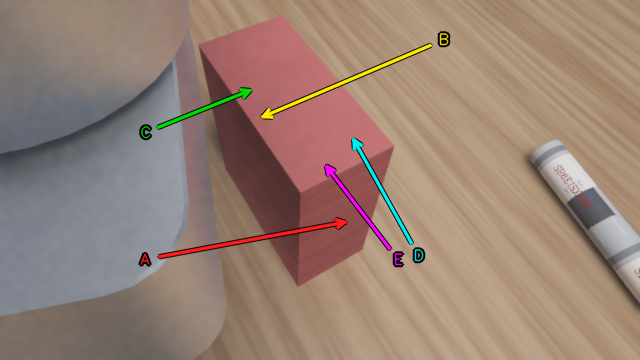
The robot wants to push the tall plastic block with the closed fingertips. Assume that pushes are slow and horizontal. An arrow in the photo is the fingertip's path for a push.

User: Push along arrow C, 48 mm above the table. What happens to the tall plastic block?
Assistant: It slides, and turns clockwise by about 25° (seen from above).

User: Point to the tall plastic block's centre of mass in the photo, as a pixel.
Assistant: (290, 159)
